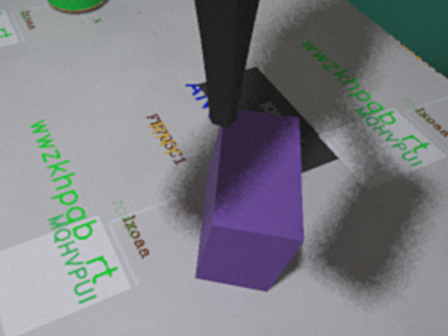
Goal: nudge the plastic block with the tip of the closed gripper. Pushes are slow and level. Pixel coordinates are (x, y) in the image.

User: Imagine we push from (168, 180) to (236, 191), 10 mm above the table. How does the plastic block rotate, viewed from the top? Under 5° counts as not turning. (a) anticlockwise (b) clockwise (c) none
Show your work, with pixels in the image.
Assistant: In the image, it goes mostly right.
The center of mass is at (245, 199). Projected to the push's height, it's at (238, 217).
The push's line passes above the center of mass.
Pushing right, above the center of mass, turns it clockwise.
Answer: b
